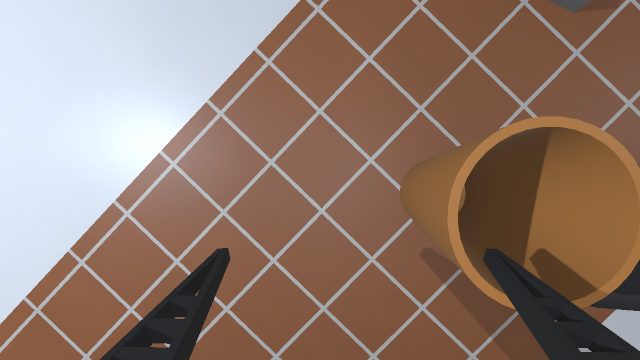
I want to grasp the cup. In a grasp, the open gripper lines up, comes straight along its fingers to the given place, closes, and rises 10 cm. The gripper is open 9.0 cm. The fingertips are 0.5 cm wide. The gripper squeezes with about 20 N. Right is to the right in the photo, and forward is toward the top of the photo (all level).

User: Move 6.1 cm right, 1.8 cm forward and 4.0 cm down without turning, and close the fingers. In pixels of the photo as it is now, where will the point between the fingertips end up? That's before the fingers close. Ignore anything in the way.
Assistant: (472, 193)

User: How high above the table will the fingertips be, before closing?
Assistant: 5.9 cm

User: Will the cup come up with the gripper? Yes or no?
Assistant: Yes
